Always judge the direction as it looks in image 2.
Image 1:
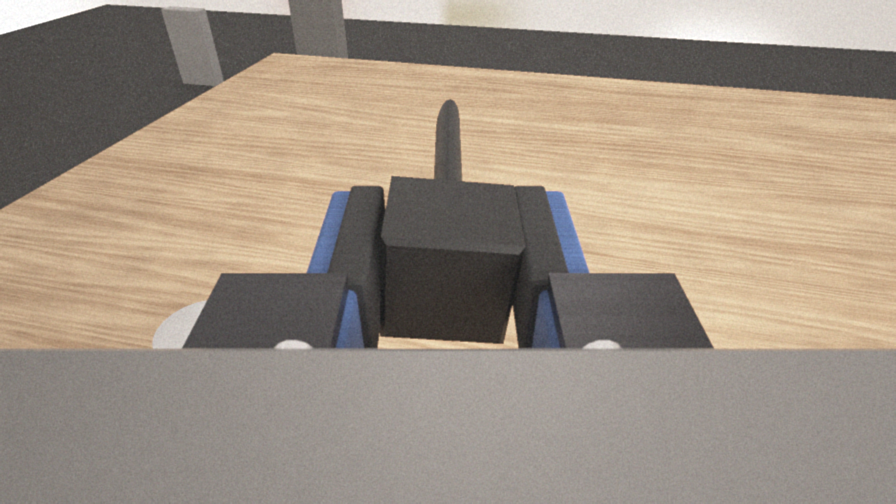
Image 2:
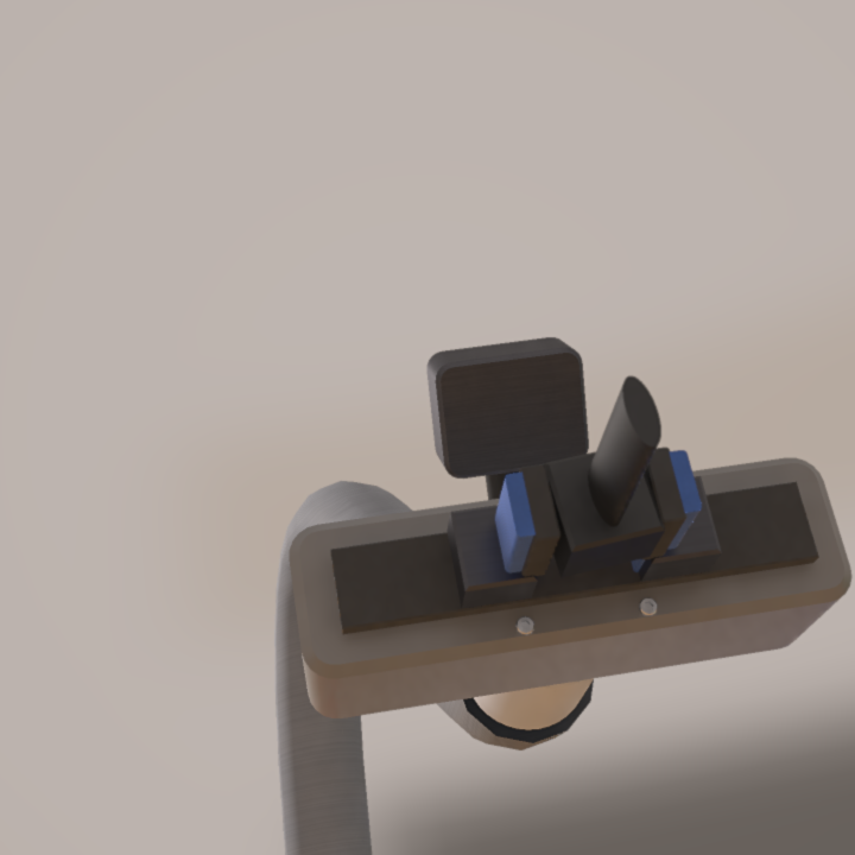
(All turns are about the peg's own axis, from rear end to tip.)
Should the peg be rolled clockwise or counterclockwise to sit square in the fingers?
Clockwise
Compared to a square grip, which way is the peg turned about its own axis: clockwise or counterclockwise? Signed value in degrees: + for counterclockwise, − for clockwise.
5
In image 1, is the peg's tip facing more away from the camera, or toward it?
Away
